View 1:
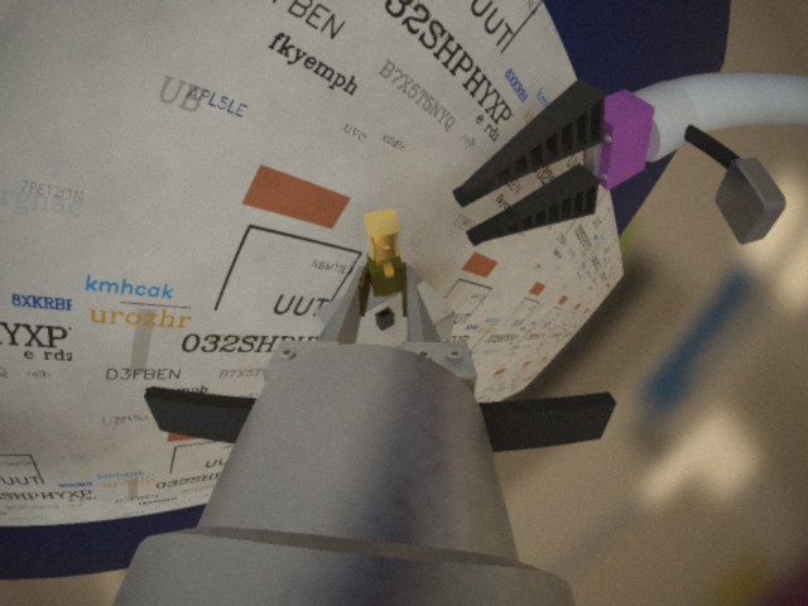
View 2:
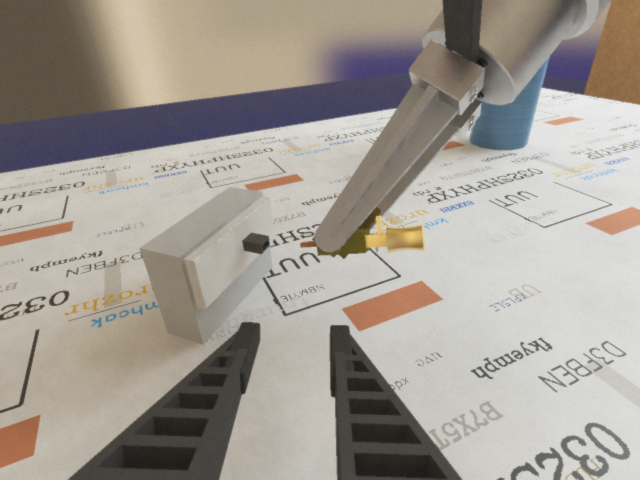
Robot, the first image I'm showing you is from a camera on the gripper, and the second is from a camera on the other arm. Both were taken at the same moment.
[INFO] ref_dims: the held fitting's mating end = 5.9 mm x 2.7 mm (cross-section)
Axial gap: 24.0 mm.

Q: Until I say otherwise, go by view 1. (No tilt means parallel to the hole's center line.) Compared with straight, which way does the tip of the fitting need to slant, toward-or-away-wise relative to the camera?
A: Toward the camera
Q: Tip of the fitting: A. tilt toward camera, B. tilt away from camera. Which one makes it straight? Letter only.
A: A
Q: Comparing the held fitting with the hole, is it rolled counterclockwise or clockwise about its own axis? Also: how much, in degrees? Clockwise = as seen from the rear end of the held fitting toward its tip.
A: Hard to tell from this view: probably between 29 degrees clockwise and 3 degrees counterclockwise. I'd look again from closer, or from another side.
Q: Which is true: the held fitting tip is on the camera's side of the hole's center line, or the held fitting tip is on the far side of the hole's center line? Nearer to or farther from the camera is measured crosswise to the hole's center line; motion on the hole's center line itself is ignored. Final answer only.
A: Camera's side
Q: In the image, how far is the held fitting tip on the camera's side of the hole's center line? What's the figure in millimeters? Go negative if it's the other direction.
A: 4.5
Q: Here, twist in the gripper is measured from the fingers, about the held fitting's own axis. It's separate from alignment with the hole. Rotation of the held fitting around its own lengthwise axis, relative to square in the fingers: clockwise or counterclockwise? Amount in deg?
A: Can't tell exactly from this view: probably between 6 degrees counterclockwise and 38 degrees counterclockwise. I'd look again from closer, or from another side.
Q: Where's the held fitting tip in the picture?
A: x=386, y=294
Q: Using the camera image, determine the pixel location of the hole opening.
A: x=384, y=313
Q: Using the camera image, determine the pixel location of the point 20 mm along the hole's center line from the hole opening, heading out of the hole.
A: x=383, y=293
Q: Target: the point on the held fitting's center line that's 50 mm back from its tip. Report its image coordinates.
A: x=383, y=246
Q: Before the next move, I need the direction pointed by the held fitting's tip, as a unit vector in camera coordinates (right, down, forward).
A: [0.00, 0.42, 0.91]
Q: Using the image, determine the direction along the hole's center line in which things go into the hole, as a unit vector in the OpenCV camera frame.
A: [0.01, 0.61, 0.79]
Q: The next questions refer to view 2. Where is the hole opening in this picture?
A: x=265, y=245
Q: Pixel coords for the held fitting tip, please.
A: x=302, y=244
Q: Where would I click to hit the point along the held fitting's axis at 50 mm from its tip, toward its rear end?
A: x=390, y=239
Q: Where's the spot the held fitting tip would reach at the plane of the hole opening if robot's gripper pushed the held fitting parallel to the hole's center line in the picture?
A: x=265, y=237
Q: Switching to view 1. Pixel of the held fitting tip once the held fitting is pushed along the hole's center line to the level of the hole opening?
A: x=388, y=318
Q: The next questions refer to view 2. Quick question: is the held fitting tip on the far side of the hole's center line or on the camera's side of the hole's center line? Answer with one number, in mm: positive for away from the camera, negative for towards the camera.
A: -2.3
